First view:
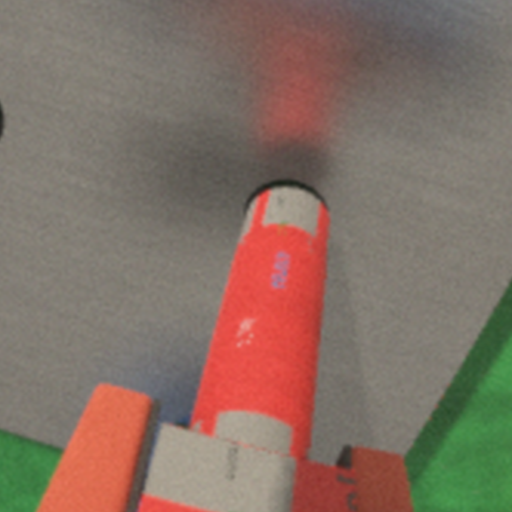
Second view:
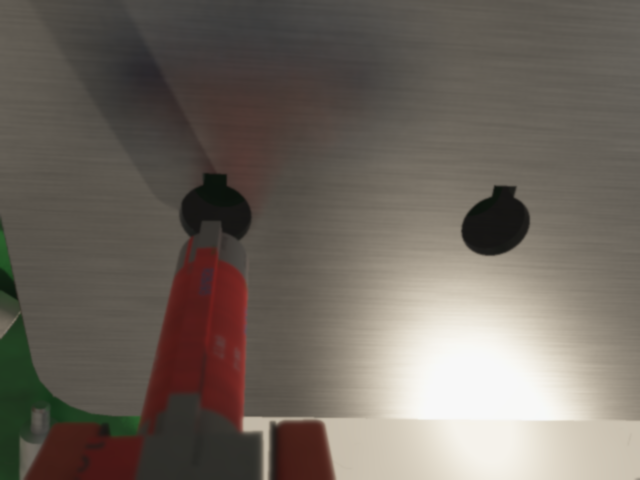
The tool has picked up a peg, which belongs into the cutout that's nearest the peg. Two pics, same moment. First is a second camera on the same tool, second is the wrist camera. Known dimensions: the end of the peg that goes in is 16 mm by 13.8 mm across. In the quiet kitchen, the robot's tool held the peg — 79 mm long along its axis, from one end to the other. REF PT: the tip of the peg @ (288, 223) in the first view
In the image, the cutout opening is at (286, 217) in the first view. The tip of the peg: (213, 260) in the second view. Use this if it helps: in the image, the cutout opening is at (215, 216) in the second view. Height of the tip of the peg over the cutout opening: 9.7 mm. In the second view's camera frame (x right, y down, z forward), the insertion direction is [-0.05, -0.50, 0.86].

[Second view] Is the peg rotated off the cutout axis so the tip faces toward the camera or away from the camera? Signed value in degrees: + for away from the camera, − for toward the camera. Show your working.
If it were straight, the peg would be seen about 32° from end-on
It's seen about 31° from end-on
Its tail end leans 32 - 31 = 1° toward the camera, so its tip points away from the camera
=> +1

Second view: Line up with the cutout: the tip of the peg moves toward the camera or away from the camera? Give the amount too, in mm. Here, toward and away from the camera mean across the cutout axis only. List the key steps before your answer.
The second view: tip at (213, 260), cutout at (215, 216)
The first view: tip at (288, 223), cutout at (286, 217)
Let g be the gap along the axis, d the offset away from the second view's camera, and s the offset to the right in the second view
s ≈ 1.3 mm
In the second view it looks 8.7 mm out along the axis: 0.48 g + 0.88 d - 0.01 s = 8.7
In the first view it looks 0.9 mm out along the axis: 0.52 g - 0.79 d - 0.32 s = 0.9
Solving: g = 9.6 mm, d = 4.7 mm
=> Toward, 4.7 mm

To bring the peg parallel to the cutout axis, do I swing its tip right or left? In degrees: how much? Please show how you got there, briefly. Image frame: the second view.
Tip at (213, 260)
50 mm back along its center line: (187, 458)
If it were straight, that would be at (176, 465)
The difference has a component of 9.8 px right
At about 7.9 px/mm, that's 9.8 / 7.9 = 1.2 mm
Its tail end leans asin(1.2 / 50) = 1° that way, so its tip points left
=> Right, 1°
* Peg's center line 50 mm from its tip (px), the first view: (245, 466)
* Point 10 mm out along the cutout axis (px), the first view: (282, 248)
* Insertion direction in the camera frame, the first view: [-0.05, -0.50, 0.86]
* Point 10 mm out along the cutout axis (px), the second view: (210, 240)
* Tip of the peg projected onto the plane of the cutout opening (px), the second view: (218, 236)
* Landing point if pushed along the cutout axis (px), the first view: (292, 193)
